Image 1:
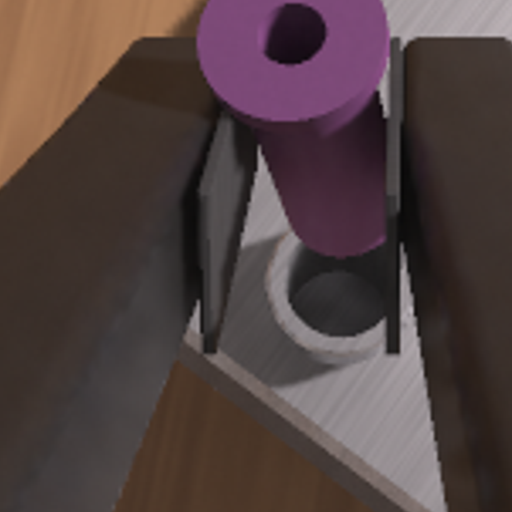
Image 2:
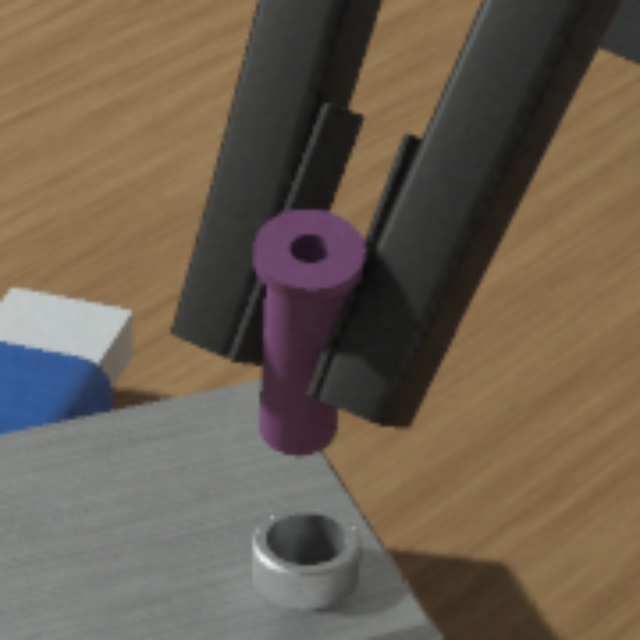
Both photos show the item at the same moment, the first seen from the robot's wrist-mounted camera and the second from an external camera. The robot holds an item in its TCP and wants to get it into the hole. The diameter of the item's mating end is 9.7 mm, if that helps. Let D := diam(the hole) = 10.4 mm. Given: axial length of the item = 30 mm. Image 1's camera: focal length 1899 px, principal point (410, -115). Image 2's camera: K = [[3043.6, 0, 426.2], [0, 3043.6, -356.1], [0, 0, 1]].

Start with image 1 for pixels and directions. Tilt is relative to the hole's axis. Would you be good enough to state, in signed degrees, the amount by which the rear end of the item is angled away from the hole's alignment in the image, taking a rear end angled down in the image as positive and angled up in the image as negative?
-10°
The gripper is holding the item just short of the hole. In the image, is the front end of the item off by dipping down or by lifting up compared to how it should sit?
down
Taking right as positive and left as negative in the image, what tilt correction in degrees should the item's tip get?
-8°
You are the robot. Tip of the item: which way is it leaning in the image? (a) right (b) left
a
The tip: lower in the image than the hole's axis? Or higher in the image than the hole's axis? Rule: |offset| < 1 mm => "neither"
higher
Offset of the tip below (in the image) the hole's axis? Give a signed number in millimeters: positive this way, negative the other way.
-3.1
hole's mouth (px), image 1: (341, 279)
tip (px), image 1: (344, 200)
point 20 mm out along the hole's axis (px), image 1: (345, 236)
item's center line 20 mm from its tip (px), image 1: (311, 96)
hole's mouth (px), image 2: (306, 539)
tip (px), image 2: (298, 425)
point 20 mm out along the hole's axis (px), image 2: (311, 405)
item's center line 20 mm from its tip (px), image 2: (305, 309)
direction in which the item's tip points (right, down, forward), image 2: [-0.07, 0.83, 0.55]
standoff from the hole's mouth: 18.9 mm
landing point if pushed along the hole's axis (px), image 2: (294, 552)
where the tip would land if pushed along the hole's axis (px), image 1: (340, 245)
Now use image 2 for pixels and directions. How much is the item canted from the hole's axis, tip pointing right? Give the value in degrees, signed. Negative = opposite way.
-2
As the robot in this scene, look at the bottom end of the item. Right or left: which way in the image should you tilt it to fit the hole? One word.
right
